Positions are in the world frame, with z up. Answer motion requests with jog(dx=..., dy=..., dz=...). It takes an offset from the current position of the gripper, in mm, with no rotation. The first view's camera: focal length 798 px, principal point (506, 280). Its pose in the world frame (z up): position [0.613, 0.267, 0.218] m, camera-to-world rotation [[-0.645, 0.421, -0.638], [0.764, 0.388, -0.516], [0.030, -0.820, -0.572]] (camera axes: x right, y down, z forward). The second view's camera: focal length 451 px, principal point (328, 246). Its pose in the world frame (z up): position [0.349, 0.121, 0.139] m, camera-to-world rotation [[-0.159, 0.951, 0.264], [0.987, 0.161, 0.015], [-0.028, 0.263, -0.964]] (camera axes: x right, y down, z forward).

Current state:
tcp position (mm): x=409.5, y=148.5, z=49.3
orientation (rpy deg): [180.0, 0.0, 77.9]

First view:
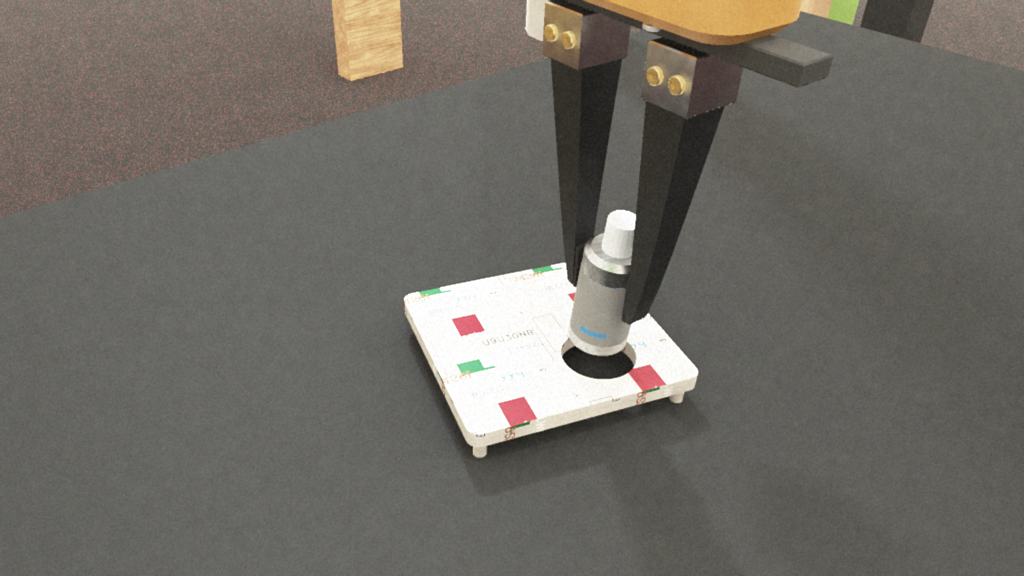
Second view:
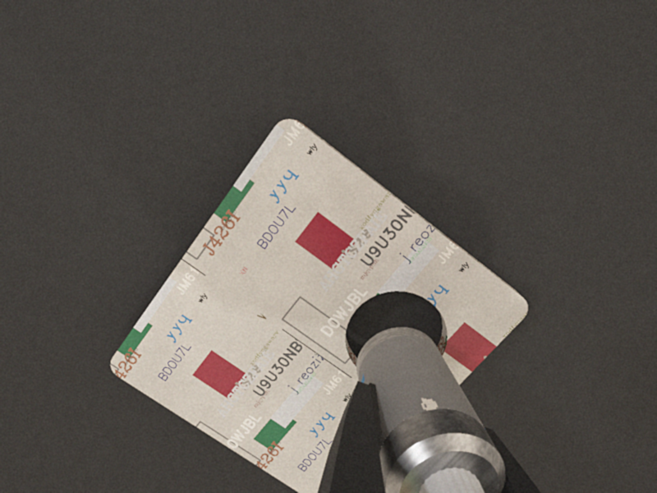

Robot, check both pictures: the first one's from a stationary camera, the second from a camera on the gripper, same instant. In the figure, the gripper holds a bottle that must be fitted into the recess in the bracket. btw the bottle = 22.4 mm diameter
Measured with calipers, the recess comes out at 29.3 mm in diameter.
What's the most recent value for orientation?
[180.0, 0.0, 77.9]
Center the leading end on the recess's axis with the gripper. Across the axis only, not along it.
jog(dx=-2.2, dy=0.5, dz=0.0)
